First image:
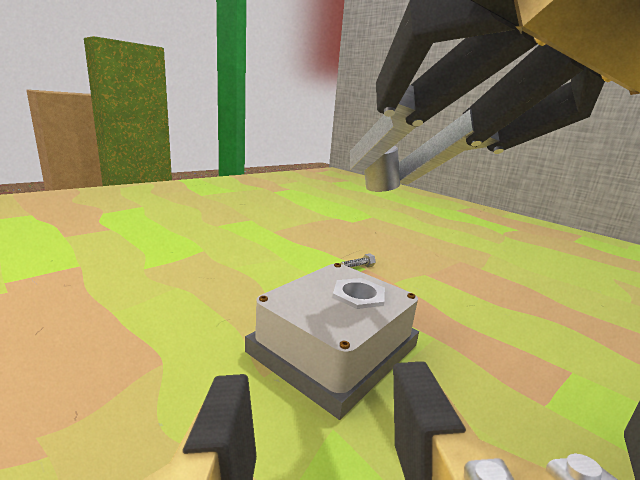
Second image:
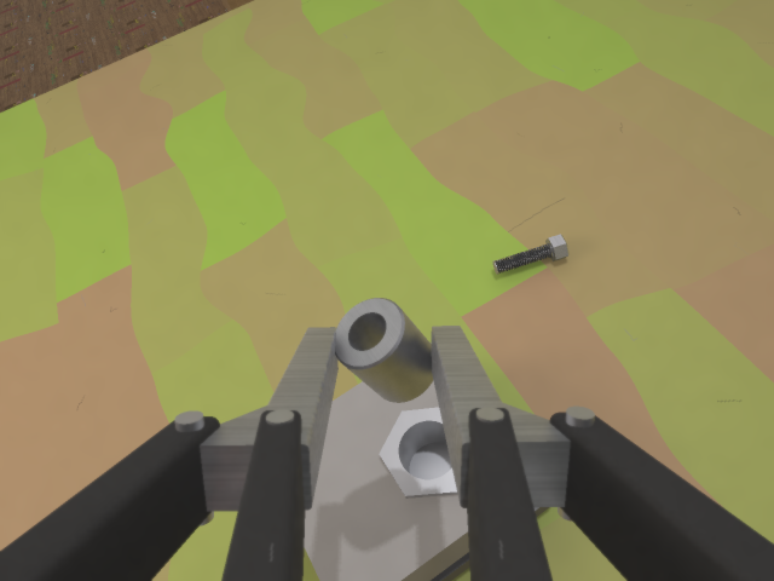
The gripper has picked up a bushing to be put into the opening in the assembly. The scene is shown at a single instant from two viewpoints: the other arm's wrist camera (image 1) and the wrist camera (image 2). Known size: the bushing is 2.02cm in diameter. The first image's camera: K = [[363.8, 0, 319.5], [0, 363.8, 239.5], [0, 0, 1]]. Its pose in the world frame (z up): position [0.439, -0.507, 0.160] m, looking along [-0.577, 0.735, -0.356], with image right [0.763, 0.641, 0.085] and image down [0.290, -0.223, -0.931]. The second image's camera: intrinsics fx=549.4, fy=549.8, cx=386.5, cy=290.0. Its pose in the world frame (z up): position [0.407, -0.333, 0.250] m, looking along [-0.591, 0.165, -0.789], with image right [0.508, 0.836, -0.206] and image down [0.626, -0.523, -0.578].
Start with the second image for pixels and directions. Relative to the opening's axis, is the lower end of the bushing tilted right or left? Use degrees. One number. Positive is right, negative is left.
+14
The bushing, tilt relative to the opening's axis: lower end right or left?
right
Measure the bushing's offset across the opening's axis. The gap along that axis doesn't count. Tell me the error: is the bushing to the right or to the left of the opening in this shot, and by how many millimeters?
To the right, 3 millimeters
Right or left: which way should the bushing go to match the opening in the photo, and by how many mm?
Left, 3 mm
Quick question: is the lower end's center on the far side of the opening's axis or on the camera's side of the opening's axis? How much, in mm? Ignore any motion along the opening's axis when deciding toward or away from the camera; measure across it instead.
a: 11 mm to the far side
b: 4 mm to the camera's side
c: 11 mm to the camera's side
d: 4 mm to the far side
b
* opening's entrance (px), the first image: (359, 290)
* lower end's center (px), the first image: (382, 185)
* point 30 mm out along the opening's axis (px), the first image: (365, 249)
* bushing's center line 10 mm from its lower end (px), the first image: (381, 169)
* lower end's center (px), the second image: (404, 368)
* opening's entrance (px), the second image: (428, 449)
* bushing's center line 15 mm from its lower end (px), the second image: (379, 344)
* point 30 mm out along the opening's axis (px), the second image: (415, 418)
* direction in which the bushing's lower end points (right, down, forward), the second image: [0.44, 0.52, 0.73]
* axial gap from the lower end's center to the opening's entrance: 73 mm
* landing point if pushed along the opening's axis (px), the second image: (438, 456)
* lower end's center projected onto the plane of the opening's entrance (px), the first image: (367, 292)
